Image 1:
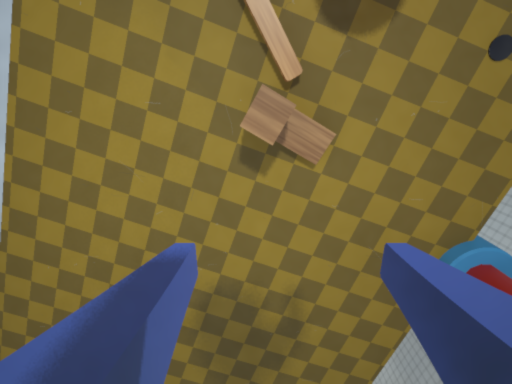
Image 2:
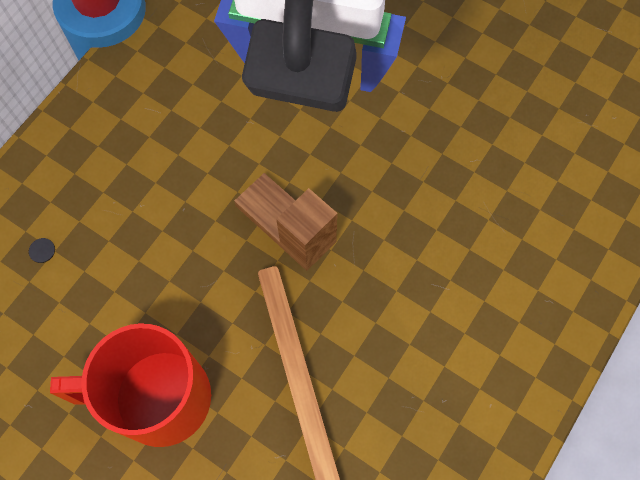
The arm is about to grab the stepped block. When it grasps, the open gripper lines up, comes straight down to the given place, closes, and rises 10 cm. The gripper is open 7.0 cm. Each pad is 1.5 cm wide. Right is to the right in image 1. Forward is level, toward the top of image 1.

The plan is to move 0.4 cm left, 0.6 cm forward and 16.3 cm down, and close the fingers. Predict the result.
The fingers miss it, and close on air.

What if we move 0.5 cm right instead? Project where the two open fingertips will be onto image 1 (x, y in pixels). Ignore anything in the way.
(208, 259) and (395, 259)
